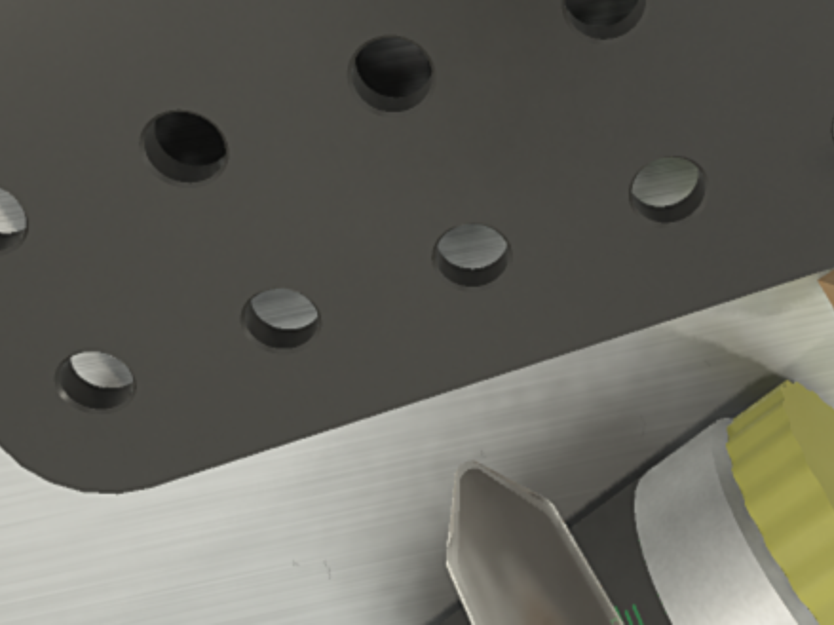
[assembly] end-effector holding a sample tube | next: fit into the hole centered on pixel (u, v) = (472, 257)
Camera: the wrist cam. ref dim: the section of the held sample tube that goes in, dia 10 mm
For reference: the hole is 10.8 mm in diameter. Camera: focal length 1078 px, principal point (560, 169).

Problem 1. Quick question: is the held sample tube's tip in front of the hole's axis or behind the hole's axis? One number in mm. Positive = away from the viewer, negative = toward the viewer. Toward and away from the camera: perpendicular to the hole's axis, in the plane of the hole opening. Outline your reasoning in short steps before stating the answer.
Tip at (468, 472), hole at (472, 257)
Gap along the axis ≈ 61.0 mm
Pushed straight in, it lands at (468, 168)
Its miss has a component of 89.7 px toward the viewer
Scale that way ≈ 6.12 px/mm
Offset = 89.7 / 6.12 = 14.7 mm
Answer: -14.7
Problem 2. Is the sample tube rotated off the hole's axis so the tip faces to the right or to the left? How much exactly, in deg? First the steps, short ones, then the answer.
Tip at (468, 472)
10 mm back along its center line: (508, 549)
If it were straight, that would be at (468, 557)
The difference has a component of 39.8 px to the right
At about 12.28 px/mm, that's 39.8 / 12.28 = 3.2 mm
Its tail end leans asin(3.2 / 10) = 19° that way, so its tip points to the left
Answer: Left, 19°
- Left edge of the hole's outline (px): (435, 258)
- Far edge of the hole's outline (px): (472, 288)
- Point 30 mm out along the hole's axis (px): (473, 386)
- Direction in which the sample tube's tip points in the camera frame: [-0.40, -0.41, 0.82]
